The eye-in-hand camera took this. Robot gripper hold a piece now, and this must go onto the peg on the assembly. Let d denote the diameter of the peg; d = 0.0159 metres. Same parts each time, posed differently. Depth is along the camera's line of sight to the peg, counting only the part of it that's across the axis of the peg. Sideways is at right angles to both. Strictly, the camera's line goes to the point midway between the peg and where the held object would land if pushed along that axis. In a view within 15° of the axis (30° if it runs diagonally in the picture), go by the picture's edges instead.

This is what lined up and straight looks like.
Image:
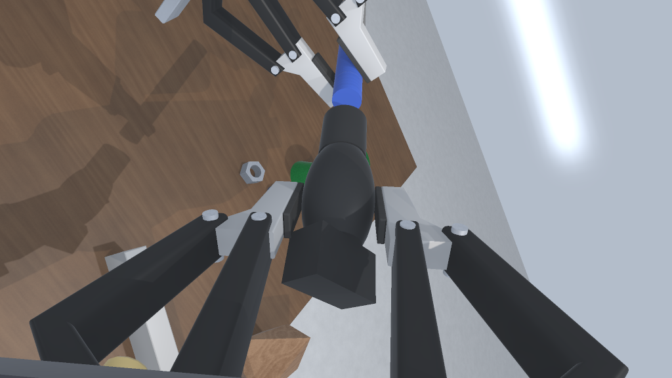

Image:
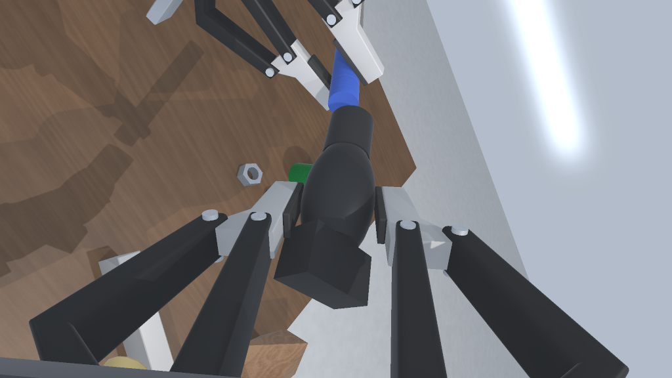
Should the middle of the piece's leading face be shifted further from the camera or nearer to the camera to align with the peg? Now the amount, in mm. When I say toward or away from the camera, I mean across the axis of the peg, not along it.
1.6 mm nearer

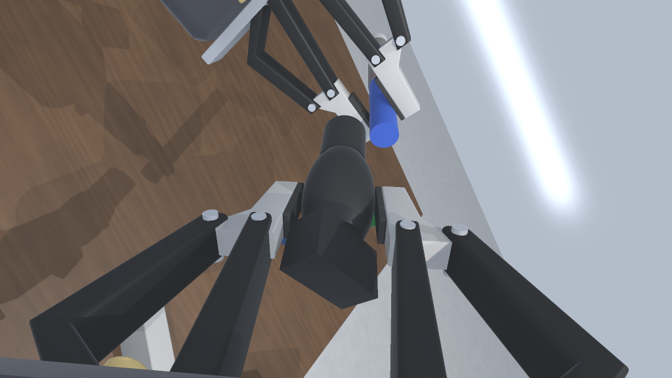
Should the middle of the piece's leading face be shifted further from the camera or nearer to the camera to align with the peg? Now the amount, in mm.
6.8 mm further
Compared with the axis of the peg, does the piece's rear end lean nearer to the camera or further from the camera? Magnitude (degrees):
0°

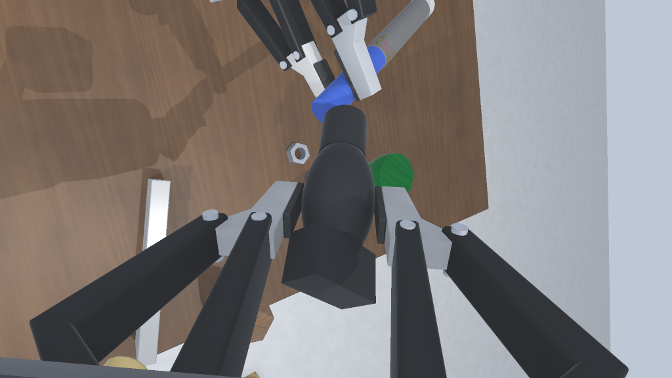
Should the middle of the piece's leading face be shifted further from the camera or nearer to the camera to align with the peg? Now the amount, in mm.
11.9 mm further
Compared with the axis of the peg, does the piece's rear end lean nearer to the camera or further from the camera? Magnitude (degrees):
15° nearer

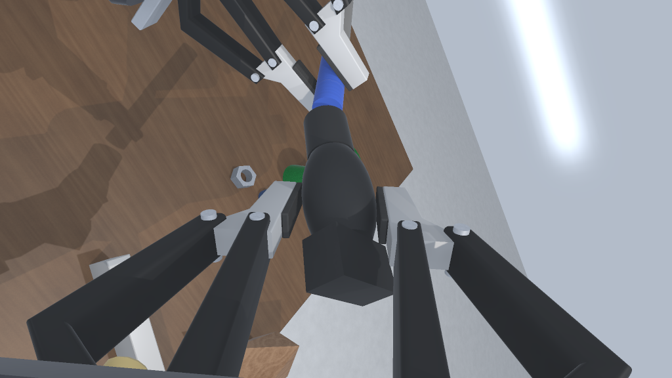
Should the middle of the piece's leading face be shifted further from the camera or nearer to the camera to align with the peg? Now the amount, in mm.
0.2 mm further
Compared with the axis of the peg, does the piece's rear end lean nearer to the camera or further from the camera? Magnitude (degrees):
2° nearer

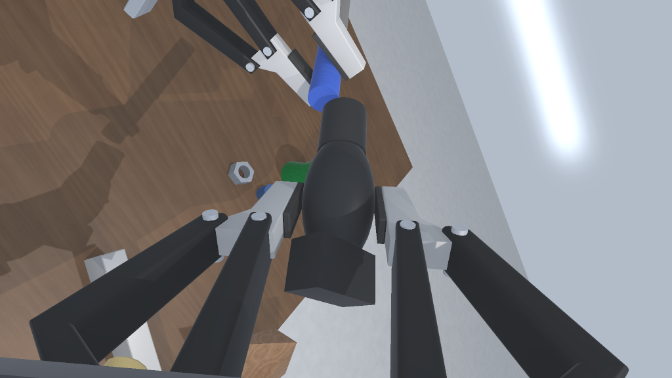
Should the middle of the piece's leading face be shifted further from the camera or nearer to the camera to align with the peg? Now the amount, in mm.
2.1 mm further
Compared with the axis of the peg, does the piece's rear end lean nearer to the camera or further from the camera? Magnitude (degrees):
7° further

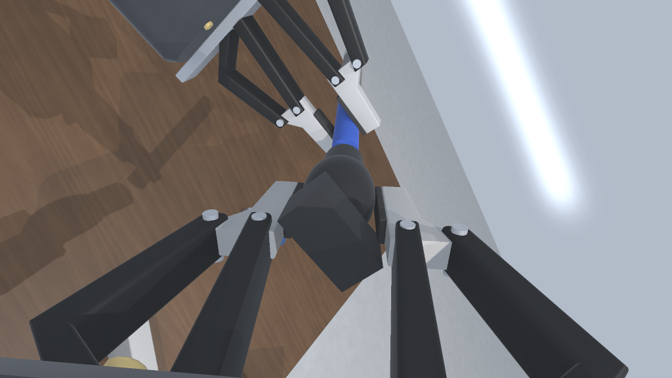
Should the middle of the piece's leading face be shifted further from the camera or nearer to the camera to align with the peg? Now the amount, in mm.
1.6 mm further
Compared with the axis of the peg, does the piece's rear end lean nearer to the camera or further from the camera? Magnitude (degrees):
23° nearer

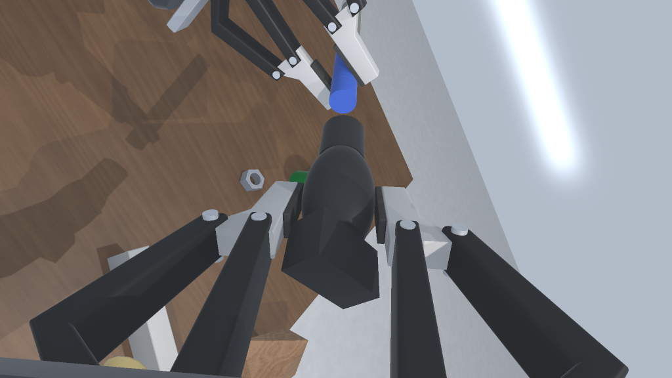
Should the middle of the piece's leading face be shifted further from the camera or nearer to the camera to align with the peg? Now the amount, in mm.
0.3 mm further
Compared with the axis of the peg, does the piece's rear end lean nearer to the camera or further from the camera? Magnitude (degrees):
6° nearer
